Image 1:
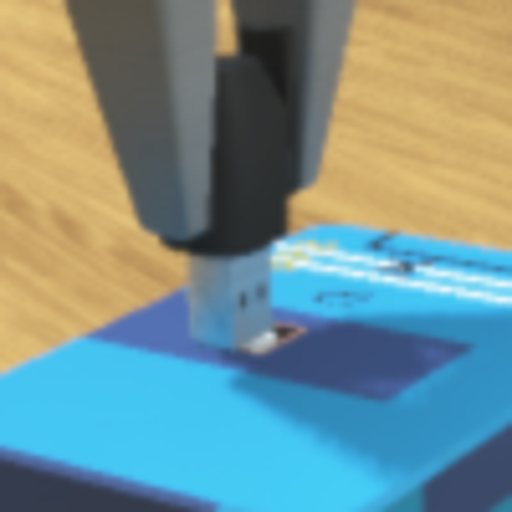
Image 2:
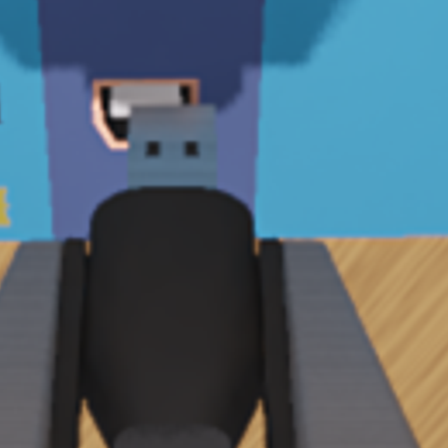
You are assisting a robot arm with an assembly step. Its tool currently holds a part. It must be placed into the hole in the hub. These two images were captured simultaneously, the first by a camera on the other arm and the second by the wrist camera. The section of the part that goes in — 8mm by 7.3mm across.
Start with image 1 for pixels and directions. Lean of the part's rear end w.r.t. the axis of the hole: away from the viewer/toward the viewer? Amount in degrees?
away, 1°
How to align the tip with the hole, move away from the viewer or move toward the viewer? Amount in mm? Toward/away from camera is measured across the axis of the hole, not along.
away, 0.8 mm
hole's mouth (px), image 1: [253, 335]
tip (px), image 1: [228, 337]
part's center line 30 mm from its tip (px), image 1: [218, 87]
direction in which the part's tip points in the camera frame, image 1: [0.04, 0.93, 0.38]
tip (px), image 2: [172, 129]
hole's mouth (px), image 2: [146, 113]
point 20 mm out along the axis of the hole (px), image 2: [146, 294]
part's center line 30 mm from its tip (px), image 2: [172, 420]
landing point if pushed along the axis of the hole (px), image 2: [172, 127]
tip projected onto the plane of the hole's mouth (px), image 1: [228, 338]
